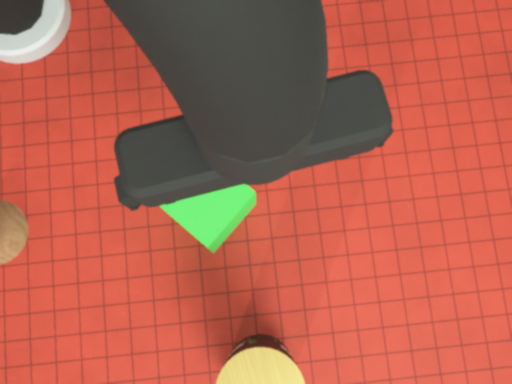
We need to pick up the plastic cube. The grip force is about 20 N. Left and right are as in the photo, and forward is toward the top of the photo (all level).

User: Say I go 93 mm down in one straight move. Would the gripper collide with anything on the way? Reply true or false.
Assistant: true
